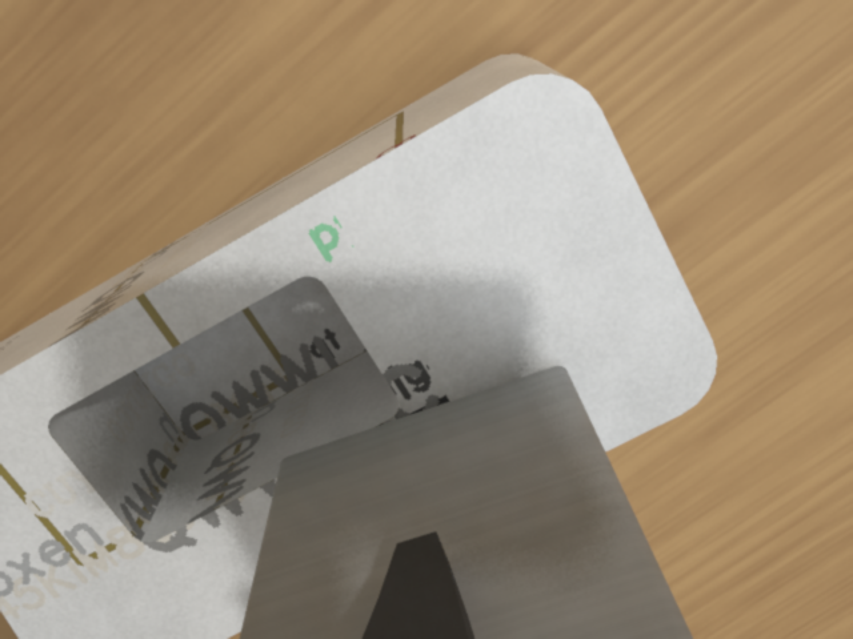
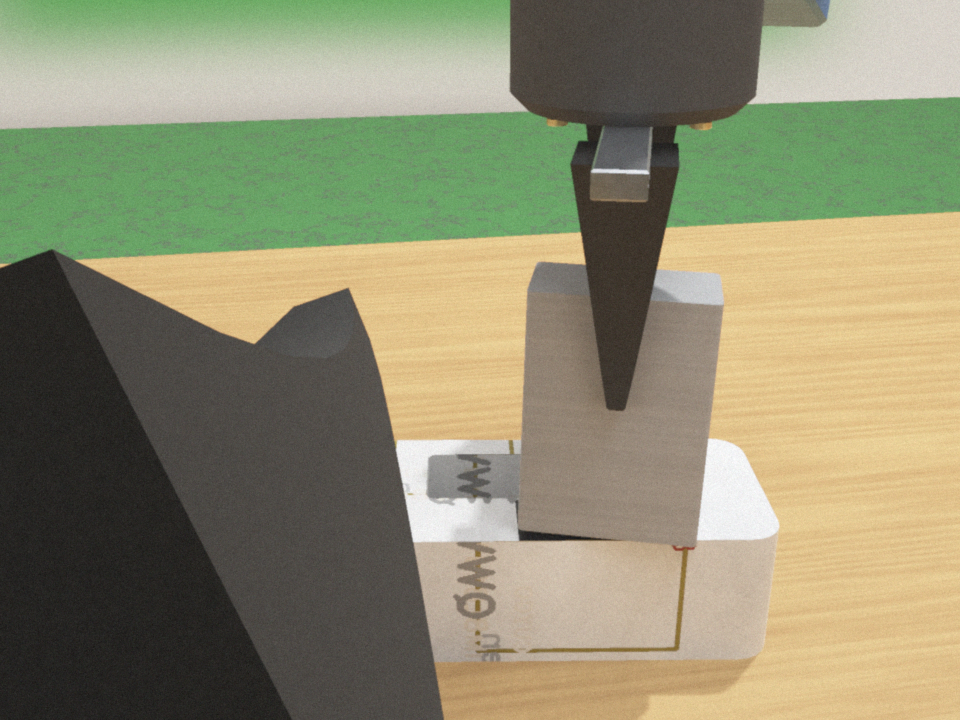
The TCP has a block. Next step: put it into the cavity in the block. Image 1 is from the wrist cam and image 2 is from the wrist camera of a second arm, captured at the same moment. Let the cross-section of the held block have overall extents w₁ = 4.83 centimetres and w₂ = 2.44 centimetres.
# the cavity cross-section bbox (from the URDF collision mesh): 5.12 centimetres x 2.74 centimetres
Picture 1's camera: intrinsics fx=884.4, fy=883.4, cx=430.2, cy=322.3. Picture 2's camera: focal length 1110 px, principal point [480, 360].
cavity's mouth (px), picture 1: [223, 416]
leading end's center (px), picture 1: [444, 474]
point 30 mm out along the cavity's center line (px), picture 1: [178, 523]
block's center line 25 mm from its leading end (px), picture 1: [454, 567]
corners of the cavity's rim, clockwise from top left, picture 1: [40, 422], [314, 269], [406, 410], [142, 548]
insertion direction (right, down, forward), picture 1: [-0.03, -0.36, 0.93]
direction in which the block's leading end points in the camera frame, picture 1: [-0.04, -0.35, 0.94]
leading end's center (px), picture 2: [608, 515]
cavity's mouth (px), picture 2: [512, 475]
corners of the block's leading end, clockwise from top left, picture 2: [527, 486], [694, 502], [696, 548], [516, 530]
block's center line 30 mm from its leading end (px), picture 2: [615, 419]
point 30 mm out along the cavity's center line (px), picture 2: [513, 384]
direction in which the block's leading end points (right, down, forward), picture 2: [-0.02, 0.92, 0.39]
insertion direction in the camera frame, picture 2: [0.00, 0.92, 0.39]
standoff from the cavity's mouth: 1.4 mm
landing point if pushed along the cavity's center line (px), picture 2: [607, 520]
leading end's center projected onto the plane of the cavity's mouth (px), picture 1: [443, 470]
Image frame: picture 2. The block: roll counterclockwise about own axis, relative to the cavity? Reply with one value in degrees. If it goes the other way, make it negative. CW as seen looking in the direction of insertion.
-10
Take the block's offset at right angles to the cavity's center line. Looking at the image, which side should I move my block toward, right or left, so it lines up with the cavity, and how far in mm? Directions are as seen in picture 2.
Left, 28.1 mm
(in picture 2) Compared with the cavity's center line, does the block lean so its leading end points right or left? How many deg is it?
left, 1°
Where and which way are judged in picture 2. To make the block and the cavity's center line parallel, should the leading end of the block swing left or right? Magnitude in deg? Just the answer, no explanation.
right, 1°
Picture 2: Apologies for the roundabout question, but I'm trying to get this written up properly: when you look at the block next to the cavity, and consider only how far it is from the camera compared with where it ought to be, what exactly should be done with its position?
Move it farther from the camera
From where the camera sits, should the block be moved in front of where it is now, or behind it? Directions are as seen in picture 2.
behind
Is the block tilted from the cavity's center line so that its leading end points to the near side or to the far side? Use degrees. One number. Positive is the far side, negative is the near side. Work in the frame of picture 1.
1
